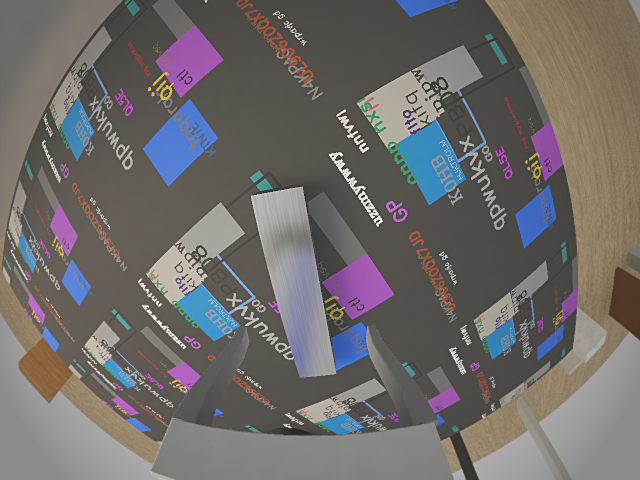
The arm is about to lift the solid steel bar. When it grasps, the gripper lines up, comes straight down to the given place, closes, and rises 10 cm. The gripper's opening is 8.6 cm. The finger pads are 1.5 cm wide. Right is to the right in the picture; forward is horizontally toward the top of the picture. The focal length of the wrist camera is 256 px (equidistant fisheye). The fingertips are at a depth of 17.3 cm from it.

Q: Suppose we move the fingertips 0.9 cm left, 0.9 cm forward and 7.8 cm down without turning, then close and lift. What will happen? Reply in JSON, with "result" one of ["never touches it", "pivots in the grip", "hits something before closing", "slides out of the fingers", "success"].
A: {"result": "pivots in the grip"}

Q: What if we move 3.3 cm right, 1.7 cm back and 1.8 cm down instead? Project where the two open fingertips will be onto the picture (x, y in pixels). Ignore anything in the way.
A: [295, 338] and [399, 333]

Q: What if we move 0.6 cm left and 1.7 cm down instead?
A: [244, 320] and [354, 320]

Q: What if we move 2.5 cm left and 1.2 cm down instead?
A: [221, 322] and [331, 324]

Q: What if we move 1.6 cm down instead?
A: [252, 321] and [363, 320]
